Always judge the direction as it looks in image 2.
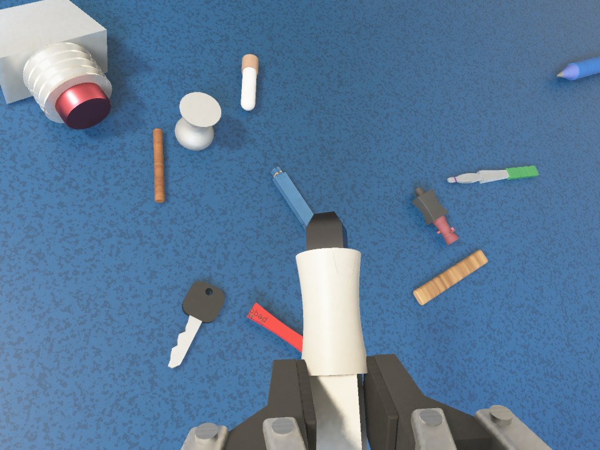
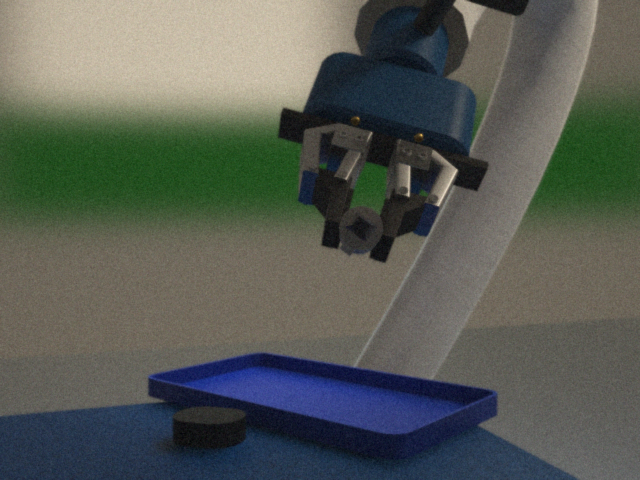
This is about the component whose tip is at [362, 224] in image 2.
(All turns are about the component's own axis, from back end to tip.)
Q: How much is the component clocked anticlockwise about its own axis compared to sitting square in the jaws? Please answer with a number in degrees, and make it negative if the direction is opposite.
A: -21
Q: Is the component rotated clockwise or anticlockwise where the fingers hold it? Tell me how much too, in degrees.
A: clockwise, 21°
